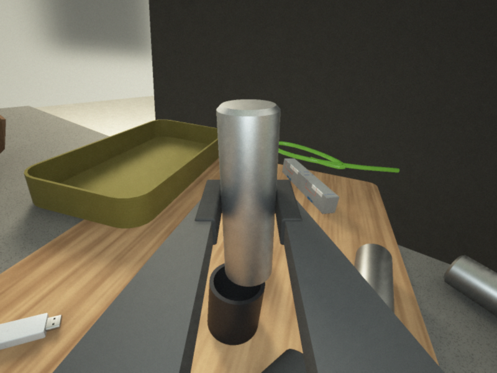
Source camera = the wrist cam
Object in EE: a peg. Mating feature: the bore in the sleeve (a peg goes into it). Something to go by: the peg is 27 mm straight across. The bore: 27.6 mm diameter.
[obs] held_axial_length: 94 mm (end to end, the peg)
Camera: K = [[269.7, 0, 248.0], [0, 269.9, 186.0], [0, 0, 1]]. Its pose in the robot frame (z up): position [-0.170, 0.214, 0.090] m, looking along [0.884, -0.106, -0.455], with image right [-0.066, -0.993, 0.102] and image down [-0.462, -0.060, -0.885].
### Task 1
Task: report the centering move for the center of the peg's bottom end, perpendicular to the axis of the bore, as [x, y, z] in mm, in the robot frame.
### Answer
[-2.7, 6.0, 0.0]
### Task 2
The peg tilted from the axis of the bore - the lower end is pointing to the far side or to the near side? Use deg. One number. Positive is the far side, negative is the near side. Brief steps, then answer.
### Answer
If it were straight, the peg would be seen about 46° from end-on
It's seen about 45° from end-on
Its rear end leans 46 - 45 = 1° to the near side, so its lower end points to the far side
=> 1
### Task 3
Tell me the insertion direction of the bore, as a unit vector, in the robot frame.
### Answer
[0.00, 0.00, -1.00]
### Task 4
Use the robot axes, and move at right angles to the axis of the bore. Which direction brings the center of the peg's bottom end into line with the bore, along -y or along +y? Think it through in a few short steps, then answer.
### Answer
Move right ≈ -5.5 mm, along [-0.14, -0.99, 0.00]
Move to the far side ≈ -3.5 mm, along [0.99, -0.14, 0.00]
y: -5.5 × -0.99 + -3.5 × -0.14 = 5.9 mm
=> +y
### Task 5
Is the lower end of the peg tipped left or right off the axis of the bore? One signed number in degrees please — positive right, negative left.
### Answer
6
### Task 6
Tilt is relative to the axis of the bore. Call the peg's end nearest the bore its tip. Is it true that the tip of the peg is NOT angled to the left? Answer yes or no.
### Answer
yes
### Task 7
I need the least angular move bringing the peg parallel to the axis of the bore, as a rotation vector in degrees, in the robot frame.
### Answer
[6, 0, 0]
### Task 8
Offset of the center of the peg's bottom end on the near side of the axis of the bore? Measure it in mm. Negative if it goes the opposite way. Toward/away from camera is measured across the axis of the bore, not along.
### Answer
-3.5
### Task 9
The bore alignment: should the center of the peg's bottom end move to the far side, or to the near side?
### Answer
Near side
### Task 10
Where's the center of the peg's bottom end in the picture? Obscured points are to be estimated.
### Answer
(248, 270)
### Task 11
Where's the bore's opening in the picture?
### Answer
(237, 281)
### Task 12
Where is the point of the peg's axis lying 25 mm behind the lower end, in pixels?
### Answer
(248, 235)
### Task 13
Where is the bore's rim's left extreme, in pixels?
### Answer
(213, 277)
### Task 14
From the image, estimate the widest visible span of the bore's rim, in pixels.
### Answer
48
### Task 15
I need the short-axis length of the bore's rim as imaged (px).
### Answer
37
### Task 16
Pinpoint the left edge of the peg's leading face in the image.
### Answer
(228, 269)
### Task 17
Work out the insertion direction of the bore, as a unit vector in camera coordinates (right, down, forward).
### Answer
[-0.10, 0.88, 0.45]
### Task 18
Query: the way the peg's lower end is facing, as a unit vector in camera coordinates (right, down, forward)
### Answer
[0.00, 0.89, 0.46]
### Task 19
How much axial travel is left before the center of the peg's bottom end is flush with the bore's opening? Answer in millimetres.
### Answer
5.7 mm
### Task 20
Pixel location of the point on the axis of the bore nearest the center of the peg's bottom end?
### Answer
(238, 273)
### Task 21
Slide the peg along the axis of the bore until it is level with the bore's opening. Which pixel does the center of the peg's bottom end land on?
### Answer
(247, 277)
